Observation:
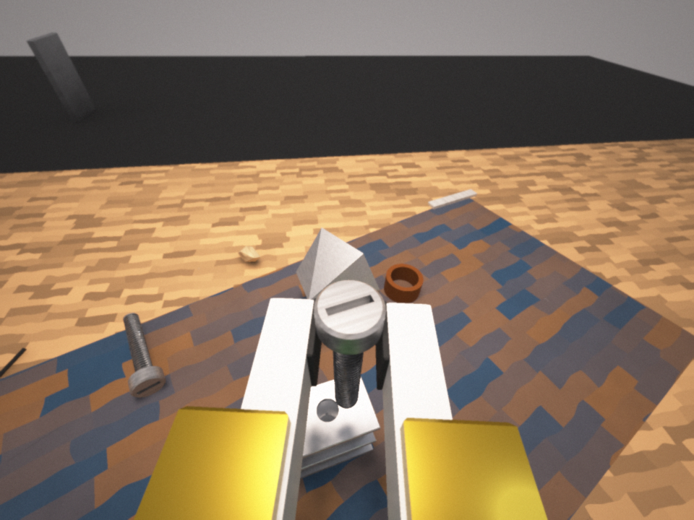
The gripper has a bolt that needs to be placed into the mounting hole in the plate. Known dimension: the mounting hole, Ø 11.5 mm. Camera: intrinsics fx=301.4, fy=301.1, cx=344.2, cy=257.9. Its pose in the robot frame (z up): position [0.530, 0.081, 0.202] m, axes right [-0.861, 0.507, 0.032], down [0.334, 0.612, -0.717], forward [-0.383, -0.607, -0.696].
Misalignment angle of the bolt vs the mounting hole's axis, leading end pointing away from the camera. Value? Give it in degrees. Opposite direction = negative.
1.1
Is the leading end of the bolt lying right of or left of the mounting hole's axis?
right
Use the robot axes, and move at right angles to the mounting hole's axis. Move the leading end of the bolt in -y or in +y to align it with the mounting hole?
-y
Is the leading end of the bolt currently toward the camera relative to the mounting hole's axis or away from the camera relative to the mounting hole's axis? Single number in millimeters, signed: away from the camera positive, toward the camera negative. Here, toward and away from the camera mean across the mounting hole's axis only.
-6.3
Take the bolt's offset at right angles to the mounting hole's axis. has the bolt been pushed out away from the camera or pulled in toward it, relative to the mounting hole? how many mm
pulled in toward the camera, 6.3 mm
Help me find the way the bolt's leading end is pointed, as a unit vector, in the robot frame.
[-0.03, 0.00, -1.00]
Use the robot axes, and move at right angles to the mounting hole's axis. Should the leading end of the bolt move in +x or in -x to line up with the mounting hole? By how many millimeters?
+x, 3.9 mm
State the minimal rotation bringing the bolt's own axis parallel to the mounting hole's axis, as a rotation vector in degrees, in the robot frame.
[0, -2, 0]
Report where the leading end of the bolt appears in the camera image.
(346, 396)
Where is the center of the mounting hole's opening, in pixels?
(327, 409)
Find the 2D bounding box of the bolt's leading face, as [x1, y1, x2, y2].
[334, 385, 358, 409]
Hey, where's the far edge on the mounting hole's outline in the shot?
(328, 398)
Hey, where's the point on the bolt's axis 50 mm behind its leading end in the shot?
(348, 332)
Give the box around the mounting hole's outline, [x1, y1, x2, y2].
[316, 398, 338, 422]
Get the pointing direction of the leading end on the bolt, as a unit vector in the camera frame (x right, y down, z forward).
[-0.01, 0.70, 0.71]
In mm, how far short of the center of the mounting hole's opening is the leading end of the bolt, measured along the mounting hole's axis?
33.4 mm
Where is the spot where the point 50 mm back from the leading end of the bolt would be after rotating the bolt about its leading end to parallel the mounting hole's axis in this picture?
(352, 329)
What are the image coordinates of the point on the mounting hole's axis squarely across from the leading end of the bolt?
(326, 381)
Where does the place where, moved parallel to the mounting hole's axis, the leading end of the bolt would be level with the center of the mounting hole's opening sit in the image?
(344, 423)
